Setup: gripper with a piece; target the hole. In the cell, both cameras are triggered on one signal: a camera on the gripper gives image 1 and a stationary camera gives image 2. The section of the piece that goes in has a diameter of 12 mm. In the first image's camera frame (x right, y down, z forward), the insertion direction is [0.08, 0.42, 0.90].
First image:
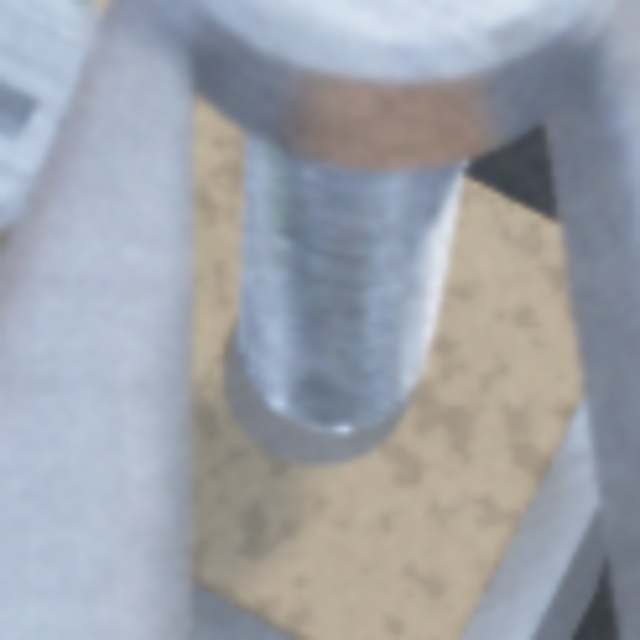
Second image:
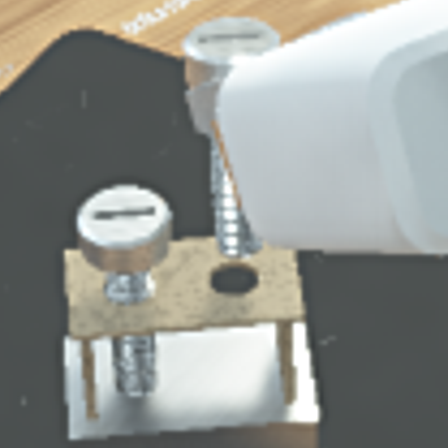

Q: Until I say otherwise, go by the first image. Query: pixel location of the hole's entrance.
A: [318, 367]
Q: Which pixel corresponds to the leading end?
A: [332, 347]
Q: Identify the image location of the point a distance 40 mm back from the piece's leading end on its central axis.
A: [367, 44]
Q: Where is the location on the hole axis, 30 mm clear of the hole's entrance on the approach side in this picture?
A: [295, 242]
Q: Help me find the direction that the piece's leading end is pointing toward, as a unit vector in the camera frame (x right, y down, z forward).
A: [-0.01, 0.55, 0.84]
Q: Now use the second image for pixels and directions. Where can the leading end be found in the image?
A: [239, 247]
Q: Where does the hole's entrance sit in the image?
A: [233, 278]
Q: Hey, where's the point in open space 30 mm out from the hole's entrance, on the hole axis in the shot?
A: [230, 188]
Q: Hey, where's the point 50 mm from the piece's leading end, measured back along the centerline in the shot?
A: [232, 70]
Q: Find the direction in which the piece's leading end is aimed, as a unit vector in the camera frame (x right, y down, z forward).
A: [0.08, 0.81, 0.58]
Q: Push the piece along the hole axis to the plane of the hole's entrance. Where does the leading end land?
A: [241, 279]
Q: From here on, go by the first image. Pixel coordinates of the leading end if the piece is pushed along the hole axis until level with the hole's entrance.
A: [339, 386]
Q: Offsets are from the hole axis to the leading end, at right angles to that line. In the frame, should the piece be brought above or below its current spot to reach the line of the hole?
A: Above
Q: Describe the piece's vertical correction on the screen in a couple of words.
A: Move it up
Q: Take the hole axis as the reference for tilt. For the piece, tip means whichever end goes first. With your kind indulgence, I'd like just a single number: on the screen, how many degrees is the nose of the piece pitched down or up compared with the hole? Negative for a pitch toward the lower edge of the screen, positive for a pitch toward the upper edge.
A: -8°
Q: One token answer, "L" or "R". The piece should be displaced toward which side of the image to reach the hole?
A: L
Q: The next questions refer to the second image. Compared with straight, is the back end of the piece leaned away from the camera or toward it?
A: Away from the camera
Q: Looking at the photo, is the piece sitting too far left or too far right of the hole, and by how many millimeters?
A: Too far right, 1.8 mm
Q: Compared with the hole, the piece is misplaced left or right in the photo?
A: Right
